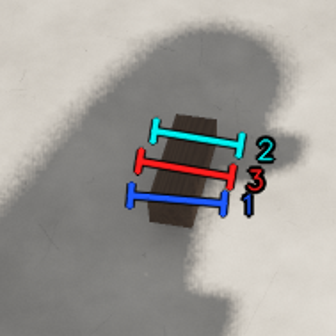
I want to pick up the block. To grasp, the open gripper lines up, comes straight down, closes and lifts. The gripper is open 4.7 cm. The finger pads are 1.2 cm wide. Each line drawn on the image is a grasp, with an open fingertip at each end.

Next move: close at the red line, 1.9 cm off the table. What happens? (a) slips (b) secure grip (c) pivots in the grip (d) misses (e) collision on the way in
d
